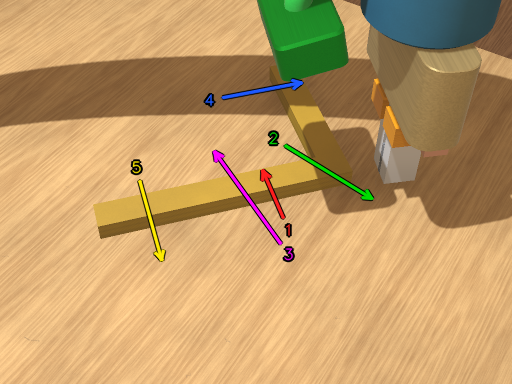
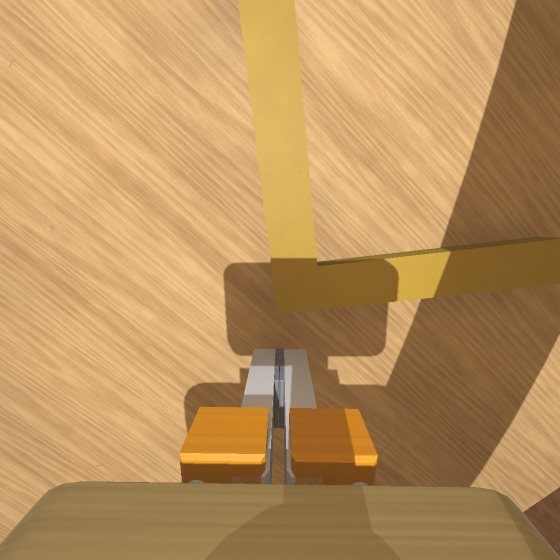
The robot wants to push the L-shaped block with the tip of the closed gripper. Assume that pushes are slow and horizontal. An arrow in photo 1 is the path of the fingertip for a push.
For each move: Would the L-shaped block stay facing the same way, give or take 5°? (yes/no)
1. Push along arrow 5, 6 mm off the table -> no
